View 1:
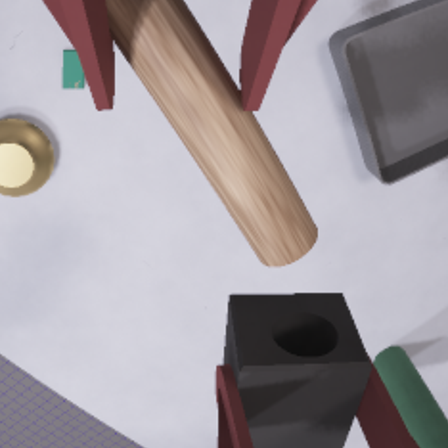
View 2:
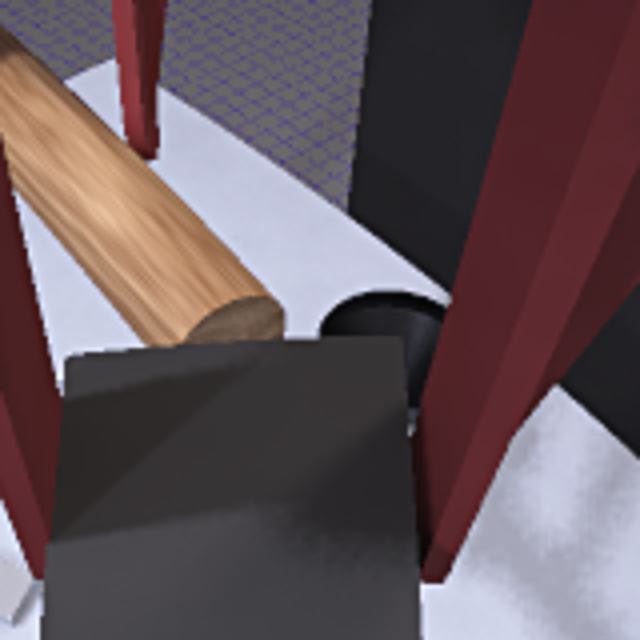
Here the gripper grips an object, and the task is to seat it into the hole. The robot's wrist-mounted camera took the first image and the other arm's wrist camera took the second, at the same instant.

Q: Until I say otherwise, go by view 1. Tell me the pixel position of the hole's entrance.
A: (305, 333)
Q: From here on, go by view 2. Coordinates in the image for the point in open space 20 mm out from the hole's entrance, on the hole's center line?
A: (257, 298)
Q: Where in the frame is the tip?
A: (230, 346)
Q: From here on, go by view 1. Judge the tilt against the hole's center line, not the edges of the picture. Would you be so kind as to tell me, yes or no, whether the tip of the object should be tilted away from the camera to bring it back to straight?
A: No
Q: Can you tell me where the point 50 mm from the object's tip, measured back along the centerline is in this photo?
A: (211, 118)
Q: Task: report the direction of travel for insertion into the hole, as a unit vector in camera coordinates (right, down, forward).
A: [0.00, 0.85, 0.52]
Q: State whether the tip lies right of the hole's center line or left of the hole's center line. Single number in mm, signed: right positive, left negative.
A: -10.6
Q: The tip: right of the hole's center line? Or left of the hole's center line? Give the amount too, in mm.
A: left, 10.6 mm
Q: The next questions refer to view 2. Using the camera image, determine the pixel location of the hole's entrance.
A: (257, 403)
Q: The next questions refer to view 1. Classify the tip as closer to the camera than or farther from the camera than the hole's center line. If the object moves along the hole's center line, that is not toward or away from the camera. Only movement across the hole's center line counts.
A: farther
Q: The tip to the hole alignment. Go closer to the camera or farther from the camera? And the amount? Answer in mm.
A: closer, 14.5 mm
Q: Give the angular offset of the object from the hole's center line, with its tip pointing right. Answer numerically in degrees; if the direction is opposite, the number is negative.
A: 30
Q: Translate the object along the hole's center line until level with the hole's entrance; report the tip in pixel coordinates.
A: (279, 302)
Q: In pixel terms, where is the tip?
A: (287, 243)
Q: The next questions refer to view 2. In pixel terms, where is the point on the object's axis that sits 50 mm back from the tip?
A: (89, 187)
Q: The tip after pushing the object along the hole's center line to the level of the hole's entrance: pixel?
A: (228, 469)
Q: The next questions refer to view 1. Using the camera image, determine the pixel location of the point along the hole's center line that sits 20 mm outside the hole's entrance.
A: (314, 284)
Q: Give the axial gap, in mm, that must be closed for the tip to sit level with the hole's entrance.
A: 24.6 mm
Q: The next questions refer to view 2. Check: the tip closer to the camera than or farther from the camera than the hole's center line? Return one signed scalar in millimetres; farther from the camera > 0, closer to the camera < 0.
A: 17.5
